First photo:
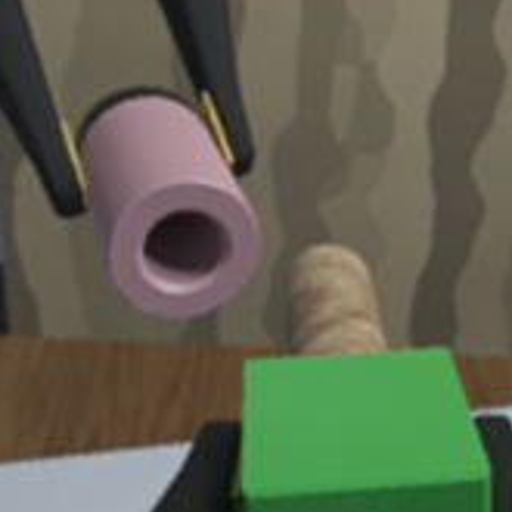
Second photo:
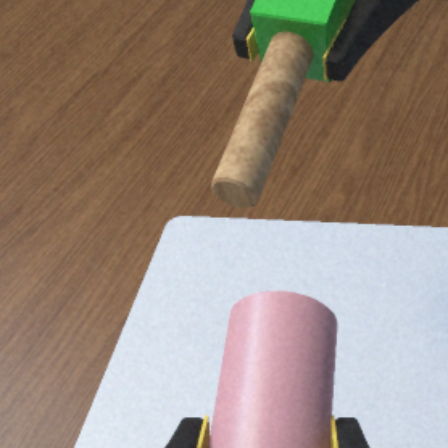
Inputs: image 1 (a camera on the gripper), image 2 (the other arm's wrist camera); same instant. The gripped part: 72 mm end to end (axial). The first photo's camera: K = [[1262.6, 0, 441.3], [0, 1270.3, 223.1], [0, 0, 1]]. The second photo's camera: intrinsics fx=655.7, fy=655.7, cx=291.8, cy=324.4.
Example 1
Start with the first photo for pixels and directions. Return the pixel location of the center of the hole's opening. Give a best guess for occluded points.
[185, 251]

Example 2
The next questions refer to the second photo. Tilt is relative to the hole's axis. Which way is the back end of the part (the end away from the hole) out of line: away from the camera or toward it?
Toward it

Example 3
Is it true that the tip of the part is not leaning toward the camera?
Yes

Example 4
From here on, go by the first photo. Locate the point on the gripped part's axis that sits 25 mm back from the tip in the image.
[337, 359]

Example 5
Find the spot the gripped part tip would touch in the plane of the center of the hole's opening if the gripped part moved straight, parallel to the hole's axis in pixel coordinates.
[272, 194]

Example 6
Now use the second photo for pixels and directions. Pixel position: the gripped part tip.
[233, 195]

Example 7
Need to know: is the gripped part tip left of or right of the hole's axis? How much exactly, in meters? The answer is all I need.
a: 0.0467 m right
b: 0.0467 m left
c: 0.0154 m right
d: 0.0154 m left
d

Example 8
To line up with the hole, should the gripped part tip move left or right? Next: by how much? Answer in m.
Right, 0.0154 m

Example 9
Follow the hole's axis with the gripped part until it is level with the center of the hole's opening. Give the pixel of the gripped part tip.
[214, 299]

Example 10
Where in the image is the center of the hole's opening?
[283, 320]

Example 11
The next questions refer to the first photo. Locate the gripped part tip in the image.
[326, 284]

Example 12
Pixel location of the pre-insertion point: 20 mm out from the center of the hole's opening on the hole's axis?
[211, 314]

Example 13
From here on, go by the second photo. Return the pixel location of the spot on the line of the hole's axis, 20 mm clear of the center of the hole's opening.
[291, 249]

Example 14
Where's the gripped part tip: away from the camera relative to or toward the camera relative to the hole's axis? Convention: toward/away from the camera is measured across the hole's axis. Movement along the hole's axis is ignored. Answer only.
Toward

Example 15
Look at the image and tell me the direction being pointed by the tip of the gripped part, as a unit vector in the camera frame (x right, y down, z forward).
[-0.30, 0.89, -0.34]

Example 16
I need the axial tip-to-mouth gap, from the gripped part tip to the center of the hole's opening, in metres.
0.0298 m

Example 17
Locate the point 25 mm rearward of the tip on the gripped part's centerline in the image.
[266, 112]
